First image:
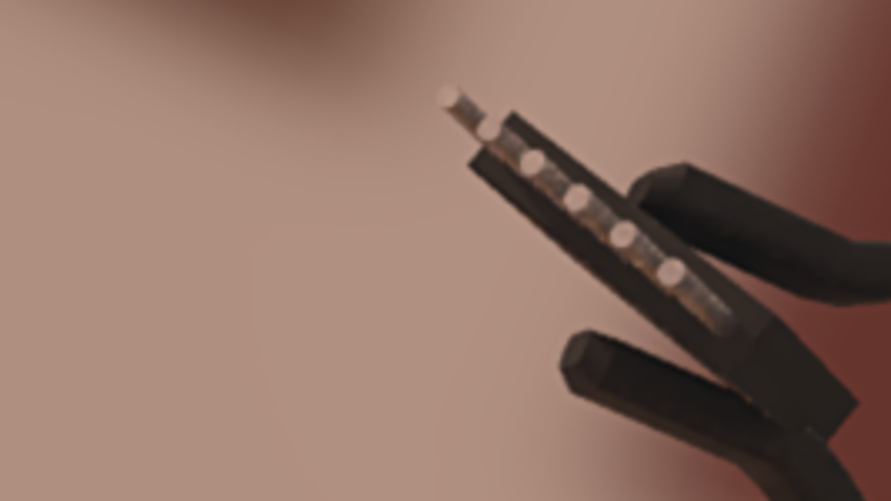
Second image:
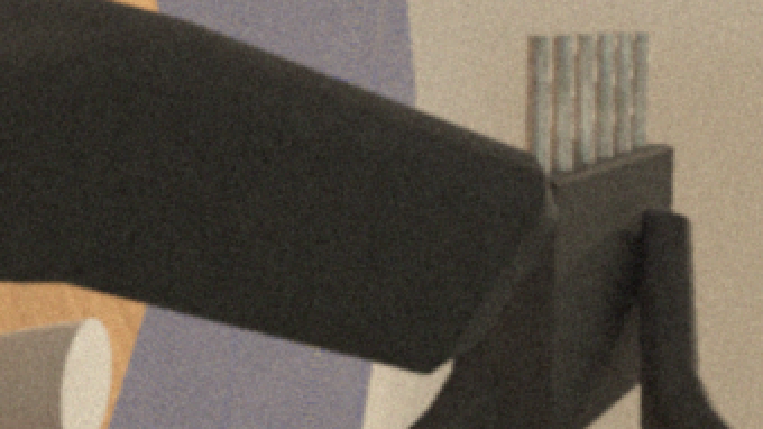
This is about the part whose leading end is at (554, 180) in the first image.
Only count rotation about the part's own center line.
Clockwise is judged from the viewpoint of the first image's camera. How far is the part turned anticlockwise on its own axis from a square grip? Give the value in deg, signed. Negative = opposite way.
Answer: -21
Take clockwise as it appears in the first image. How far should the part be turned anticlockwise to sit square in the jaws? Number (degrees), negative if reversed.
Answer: 21
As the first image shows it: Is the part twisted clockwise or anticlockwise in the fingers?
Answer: clockwise
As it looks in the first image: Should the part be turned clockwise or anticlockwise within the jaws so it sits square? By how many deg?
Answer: anticlockwise, 21 degrees
